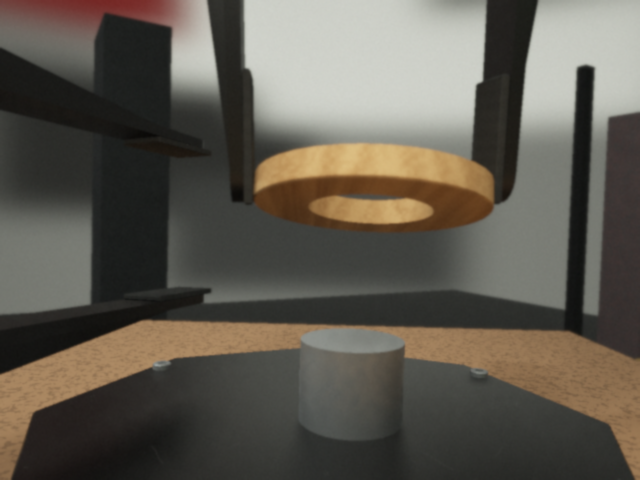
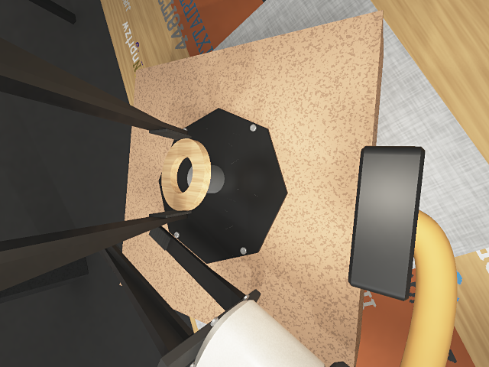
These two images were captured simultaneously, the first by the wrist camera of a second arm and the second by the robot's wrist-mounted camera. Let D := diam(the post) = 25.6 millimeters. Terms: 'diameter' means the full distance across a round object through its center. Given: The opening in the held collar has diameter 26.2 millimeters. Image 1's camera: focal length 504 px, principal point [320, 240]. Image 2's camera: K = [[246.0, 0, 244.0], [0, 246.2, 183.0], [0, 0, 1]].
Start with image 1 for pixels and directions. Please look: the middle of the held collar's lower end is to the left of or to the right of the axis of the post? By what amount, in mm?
Right, 3.1 mm

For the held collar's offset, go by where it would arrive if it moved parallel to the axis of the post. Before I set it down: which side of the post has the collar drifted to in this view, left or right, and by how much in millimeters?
Right, 3.1 millimeters

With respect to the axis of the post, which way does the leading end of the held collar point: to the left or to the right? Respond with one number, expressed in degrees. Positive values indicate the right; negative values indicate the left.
-1
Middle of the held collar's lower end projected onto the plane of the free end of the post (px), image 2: [214, 177]
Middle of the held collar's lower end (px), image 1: [370, 210]
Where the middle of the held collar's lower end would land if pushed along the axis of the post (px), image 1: [365, 357]
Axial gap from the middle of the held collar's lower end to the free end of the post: 31.5 mm
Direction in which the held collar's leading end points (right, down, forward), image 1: [-0.06, 0.98, -0.16]

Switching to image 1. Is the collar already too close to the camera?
Yes

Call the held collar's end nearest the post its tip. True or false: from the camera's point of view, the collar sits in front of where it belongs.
True

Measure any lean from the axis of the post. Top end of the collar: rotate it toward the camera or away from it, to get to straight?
Toward

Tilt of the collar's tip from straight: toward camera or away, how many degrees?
Toward, 12°
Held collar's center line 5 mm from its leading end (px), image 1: [371, 187]
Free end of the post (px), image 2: [198, 178]
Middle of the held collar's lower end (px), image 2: [187, 175]
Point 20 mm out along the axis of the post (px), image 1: [355, 258]
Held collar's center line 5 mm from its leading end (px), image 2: [181, 174]
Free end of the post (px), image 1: [352, 339]
